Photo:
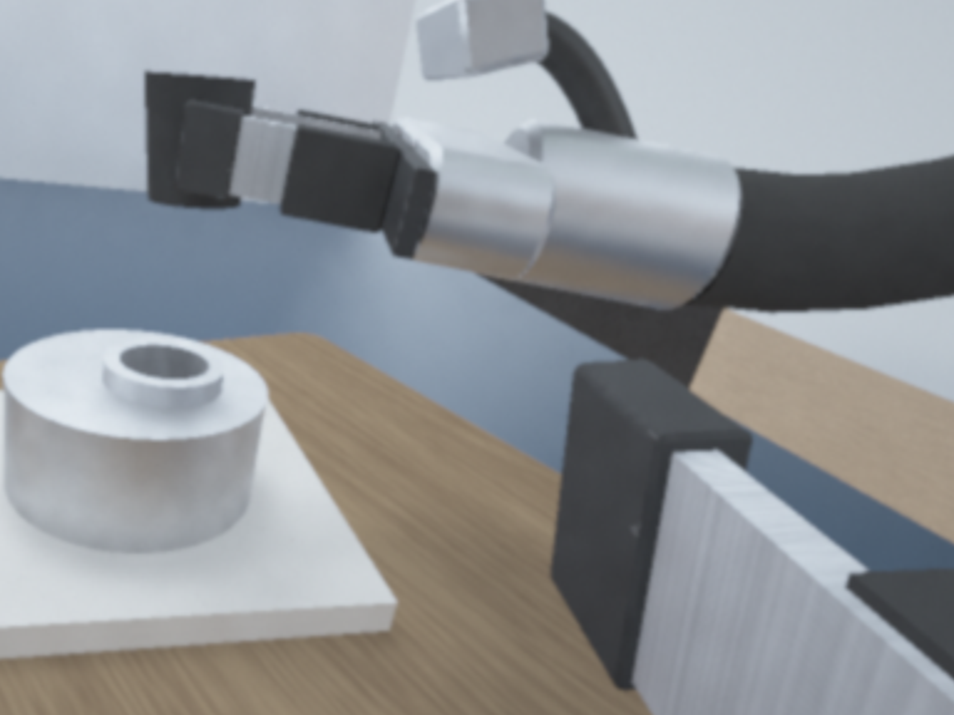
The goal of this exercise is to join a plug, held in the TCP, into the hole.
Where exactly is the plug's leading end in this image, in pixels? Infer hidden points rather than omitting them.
(194, 201)

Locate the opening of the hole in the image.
(164, 361)

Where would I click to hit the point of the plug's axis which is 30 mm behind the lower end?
(198, 107)

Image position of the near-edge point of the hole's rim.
(162, 379)

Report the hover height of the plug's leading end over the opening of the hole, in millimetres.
59.9 mm

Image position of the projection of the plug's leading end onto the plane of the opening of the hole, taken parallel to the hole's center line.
(176, 364)

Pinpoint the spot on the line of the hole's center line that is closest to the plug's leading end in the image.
(181, 199)

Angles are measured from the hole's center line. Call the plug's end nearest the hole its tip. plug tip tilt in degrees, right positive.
4

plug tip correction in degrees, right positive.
-4

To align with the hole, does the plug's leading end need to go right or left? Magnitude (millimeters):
Left, 4.3 mm

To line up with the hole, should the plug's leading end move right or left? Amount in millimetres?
Left, 4.3 mm

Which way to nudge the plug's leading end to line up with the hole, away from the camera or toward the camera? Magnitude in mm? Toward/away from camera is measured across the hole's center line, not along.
Unclear from this view: probably between 4.0 mm toward and 7.0 mm away. A closer look or another angle would help.

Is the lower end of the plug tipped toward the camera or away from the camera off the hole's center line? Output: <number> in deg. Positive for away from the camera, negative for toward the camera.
-3

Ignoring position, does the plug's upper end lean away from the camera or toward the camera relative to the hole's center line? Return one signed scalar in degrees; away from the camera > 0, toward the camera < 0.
+3
